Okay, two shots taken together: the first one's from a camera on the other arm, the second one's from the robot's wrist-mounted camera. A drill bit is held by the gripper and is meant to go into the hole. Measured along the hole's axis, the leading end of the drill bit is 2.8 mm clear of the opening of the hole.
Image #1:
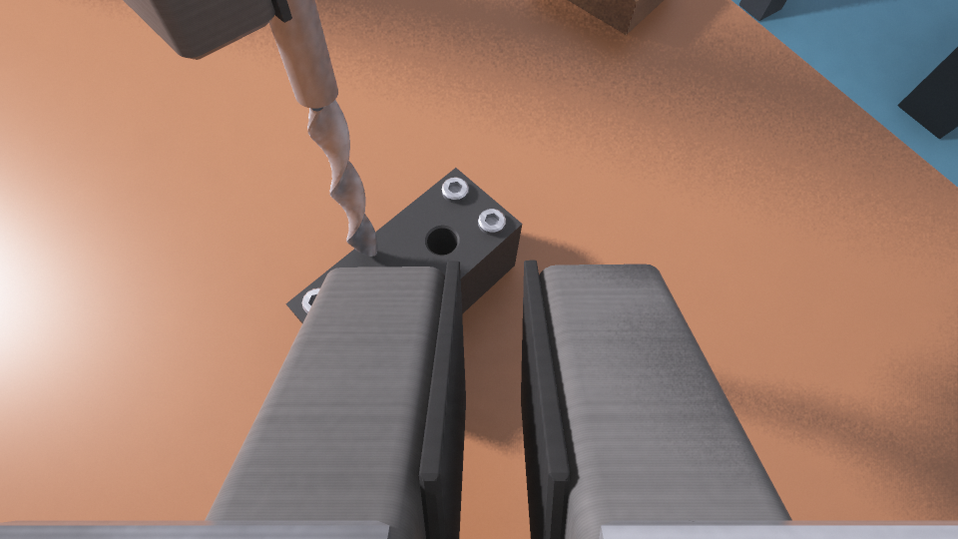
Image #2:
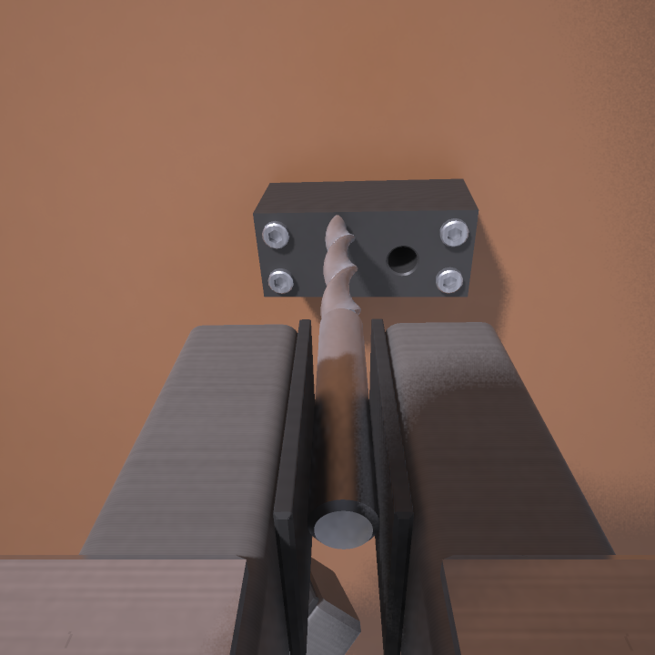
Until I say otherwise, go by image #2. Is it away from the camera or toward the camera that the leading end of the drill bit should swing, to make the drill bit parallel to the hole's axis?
toward

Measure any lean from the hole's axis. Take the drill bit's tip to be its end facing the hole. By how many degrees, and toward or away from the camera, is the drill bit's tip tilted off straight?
3 degrees, away from the camera.
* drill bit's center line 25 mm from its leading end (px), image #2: (340, 269)

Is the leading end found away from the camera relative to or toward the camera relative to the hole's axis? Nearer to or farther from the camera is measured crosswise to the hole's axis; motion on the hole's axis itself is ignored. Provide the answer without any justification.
toward

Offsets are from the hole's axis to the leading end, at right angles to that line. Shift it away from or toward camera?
Away
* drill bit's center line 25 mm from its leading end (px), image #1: (344, 182)
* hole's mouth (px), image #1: (442, 240)

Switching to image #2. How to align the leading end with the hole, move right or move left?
right
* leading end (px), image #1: (364, 248)
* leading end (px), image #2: (340, 228)
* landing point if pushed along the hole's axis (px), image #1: (366, 253)
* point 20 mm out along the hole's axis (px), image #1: (438, 196)
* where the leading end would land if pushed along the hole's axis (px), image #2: (340, 224)
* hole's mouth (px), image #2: (402, 261)

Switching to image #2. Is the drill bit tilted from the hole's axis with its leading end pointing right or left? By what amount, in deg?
left, 3°
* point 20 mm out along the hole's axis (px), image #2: (407, 300)
